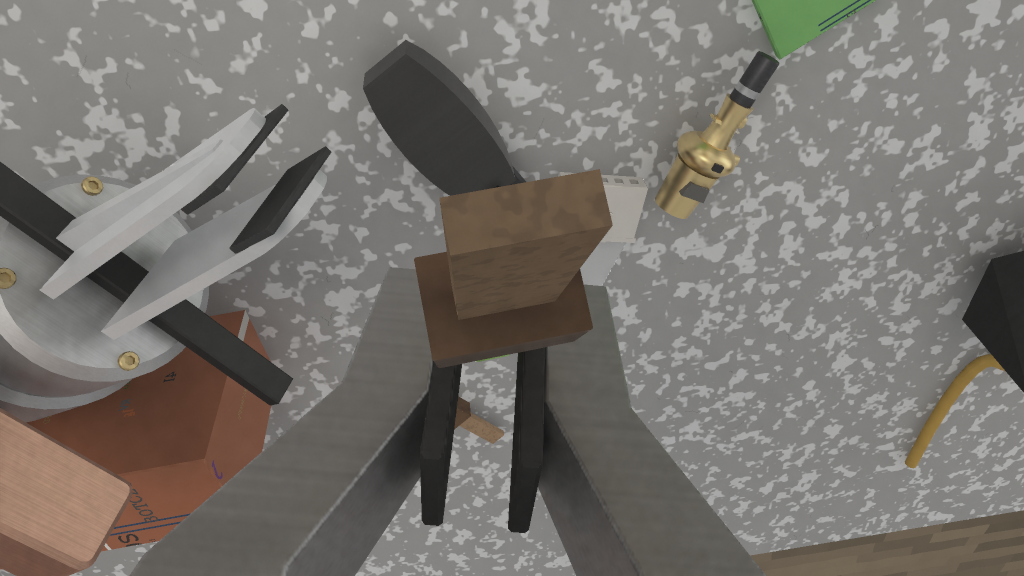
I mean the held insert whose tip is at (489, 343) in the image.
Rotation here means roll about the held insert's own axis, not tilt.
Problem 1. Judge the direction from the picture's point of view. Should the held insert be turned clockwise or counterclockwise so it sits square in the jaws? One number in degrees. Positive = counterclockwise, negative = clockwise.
-16
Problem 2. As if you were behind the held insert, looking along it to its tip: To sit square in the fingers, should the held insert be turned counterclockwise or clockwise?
Clockwise
